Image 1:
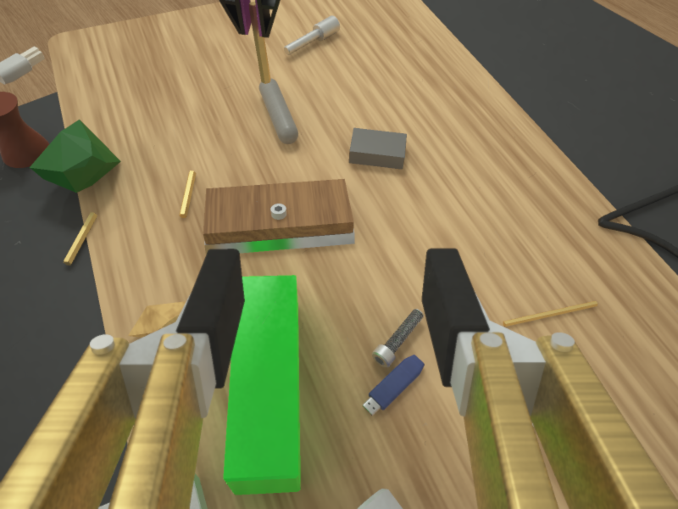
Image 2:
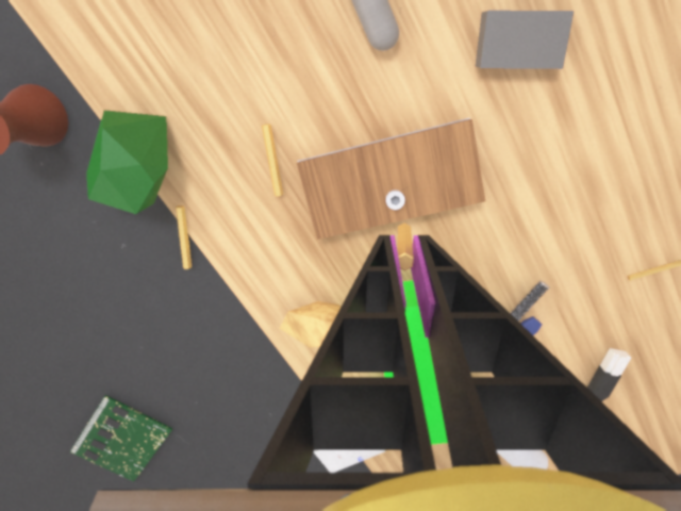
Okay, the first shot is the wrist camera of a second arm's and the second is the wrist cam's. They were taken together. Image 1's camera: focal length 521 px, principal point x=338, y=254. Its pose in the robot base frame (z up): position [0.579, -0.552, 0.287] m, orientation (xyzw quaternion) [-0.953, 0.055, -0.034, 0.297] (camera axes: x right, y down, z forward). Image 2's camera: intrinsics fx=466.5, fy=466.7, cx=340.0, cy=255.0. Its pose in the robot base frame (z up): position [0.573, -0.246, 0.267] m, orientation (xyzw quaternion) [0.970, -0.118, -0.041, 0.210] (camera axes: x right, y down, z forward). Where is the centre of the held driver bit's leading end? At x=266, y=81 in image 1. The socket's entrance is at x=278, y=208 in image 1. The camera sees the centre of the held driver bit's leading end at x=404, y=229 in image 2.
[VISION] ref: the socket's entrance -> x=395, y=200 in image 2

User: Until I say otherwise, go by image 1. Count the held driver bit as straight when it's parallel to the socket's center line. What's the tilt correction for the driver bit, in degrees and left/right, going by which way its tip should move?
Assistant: 3° left

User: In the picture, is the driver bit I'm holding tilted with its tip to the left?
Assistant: No

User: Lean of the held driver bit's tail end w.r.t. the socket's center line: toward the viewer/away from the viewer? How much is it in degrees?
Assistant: 1 deg away

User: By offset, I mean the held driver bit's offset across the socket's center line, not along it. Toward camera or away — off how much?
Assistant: 4.7 mm away from the camera.

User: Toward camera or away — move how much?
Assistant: 4.7 mm toward the camera.

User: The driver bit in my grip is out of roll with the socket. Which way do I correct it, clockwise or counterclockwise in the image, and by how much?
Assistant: Counterclockwise, by 14°.

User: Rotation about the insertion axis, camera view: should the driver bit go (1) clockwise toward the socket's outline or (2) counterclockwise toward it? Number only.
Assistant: 2
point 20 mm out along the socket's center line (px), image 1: x=276, y=185
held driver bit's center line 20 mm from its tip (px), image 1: x=260, y=45
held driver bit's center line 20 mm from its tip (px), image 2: x=404, y=243
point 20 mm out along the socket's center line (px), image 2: x=397, y=207
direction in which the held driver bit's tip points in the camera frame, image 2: [0.13, -0.28, 0.95]
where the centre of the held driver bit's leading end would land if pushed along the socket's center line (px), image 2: x=393, y=192
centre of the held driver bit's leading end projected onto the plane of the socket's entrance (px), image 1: x=277, y=204

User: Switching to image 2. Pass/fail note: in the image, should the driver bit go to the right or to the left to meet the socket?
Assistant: To the right

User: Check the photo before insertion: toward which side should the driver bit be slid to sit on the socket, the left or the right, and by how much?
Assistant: The right, 1.2 mm
